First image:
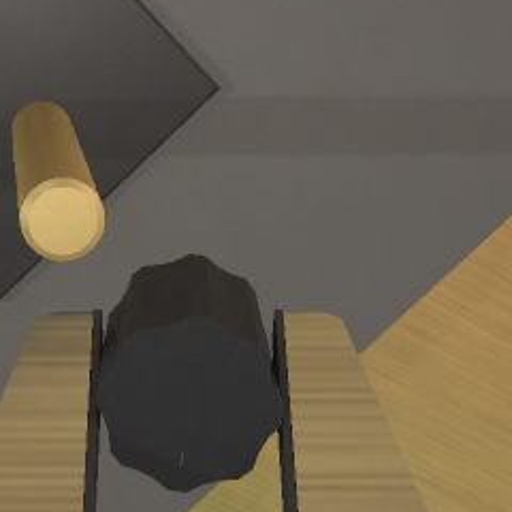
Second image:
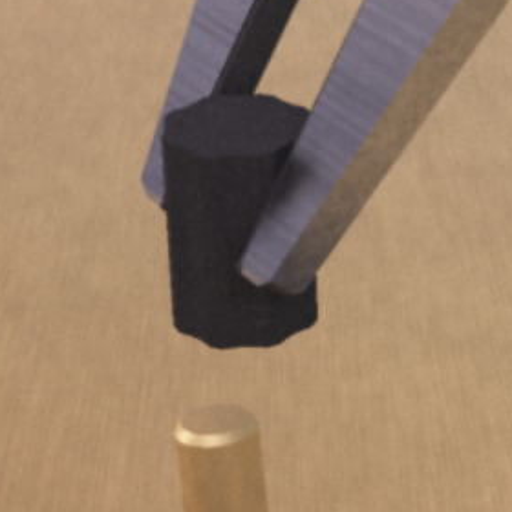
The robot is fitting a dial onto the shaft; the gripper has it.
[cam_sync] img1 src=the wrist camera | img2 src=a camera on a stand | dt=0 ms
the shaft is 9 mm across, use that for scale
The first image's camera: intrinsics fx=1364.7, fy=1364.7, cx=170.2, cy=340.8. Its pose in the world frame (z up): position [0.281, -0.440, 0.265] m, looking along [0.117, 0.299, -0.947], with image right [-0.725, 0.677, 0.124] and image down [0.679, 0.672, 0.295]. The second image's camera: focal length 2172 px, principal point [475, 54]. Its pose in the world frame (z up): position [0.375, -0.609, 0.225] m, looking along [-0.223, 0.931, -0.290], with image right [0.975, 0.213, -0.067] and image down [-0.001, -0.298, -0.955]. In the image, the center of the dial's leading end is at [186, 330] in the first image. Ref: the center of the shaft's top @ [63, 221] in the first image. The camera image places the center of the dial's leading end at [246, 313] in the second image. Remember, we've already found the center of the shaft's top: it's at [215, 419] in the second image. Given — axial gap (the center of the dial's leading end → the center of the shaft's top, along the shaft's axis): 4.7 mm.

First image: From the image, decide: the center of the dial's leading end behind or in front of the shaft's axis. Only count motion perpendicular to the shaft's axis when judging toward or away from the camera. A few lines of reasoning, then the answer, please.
The first image: leading end at [186, 330], shaft at [63, 221]
The second image: leading end at [246, 313], shaft at [215, 419]
Let g be the gap along the axis, d the offset away from the first image's camera, and s the offset to the right in the first image
s ≈ 8.2 mm
In the first image it looks 14.0 mm out along the axis: 0.22 g + 0.97 d - 0.13 s = 14.0
In the second image it looks 11.2 mm out along the axis: 0.9 g + 0.3 d + 0.31 s = 11.2
Solving: g = 4.8 mm, d = 14.4 mm
=> behind
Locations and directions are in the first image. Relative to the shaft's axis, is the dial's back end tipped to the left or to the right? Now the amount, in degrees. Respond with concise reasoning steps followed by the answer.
Leading end at [186, 330]
20 mm back along its center line: [189, 393]
If it were straight, that would be at [216, 394]
The difference has a component of 25.4 px to the left
At about 10.97 px/mm, that's 25.4 / 10.97 = 2.3 mm
Its back end leans asin(2.3 / 20) = 7° that way, so its leading end points to the right
=> left, 7 deg
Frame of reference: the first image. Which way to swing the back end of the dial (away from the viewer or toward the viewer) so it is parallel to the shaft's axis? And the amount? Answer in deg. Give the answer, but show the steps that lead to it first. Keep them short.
If it were straight, the dial would be seen about 19° from end-on
It's seen about 17° from end-on
Its back end leans 19 - 17 = 2° toward the viewer, so its leading end points away from the viewer
=> away, 2 deg
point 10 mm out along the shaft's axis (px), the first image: [68, 243]
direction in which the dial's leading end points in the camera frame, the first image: [0.00, -0.29, 0.96]
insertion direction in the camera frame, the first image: [-0.12, -0.30, 0.95]
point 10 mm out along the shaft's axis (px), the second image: [205, 332]
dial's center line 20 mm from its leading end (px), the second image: [238, 152]
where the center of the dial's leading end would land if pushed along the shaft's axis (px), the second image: [250, 352]
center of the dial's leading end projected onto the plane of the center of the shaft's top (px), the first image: [180, 318]
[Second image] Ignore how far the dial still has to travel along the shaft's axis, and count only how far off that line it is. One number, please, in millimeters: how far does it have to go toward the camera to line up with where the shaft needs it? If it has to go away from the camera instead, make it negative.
+16.0 mm
